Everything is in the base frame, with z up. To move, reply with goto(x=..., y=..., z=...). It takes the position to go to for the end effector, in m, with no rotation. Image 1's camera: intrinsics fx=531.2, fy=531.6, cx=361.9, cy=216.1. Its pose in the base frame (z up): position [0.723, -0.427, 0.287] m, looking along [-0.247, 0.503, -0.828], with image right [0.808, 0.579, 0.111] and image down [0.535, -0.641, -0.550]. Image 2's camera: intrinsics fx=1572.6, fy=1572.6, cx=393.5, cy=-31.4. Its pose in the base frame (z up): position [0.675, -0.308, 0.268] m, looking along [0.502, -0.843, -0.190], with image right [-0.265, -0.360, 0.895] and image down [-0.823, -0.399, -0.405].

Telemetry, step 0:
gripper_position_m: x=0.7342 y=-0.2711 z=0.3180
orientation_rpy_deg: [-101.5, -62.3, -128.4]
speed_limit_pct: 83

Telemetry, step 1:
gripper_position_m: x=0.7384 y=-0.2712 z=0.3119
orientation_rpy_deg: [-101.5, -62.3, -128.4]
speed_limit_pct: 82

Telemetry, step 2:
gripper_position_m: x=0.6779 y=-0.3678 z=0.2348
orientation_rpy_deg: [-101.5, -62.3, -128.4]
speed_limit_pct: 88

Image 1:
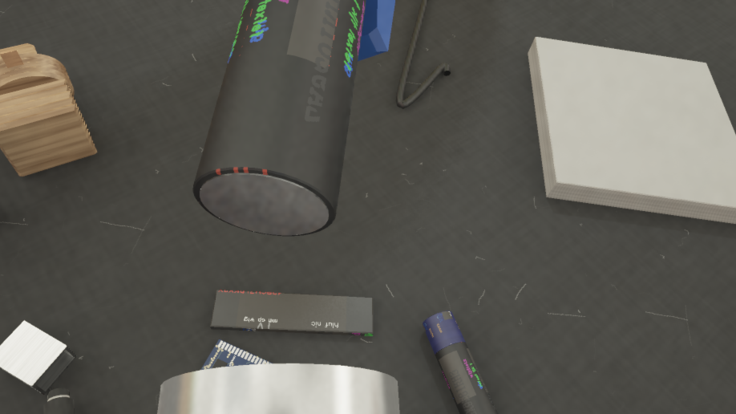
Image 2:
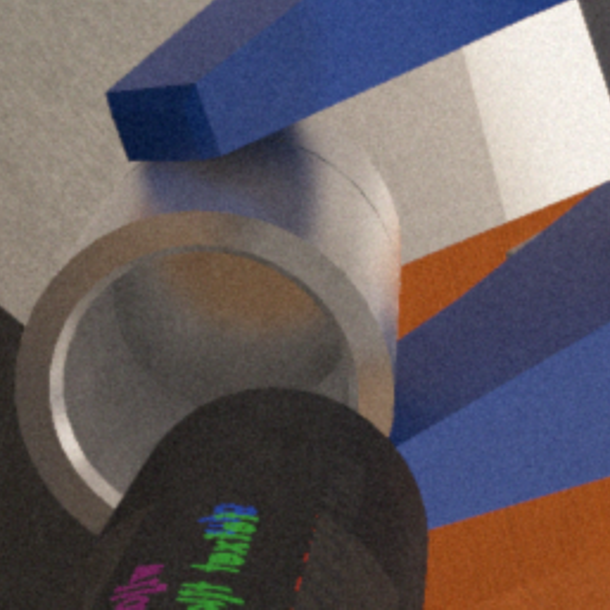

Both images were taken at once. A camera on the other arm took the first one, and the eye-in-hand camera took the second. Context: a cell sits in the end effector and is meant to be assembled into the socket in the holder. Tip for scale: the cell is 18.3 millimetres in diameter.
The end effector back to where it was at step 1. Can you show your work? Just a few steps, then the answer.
Now at x=0.6779 y=-0.3678 z=0.2348
Move by x=0.0605 y=0.0966 z=0.0771
x: 0.6779 + 0.0605 = 0.7384
y: -0.3678 + 0.0966 = -0.2712
z: 0.2348 + 0.0771 = 0.3119
Final answer: goto(x=0.7384, y=-0.2712, z=0.3119)

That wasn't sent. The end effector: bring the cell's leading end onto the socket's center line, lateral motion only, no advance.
goto(x=0.6796, y=-0.3655, z=0.2279)

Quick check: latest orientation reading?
[-101.5, -62.3, -128.4]

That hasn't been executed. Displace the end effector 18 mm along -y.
goto(x=0.6779, y=-0.3858, z=0.2348)
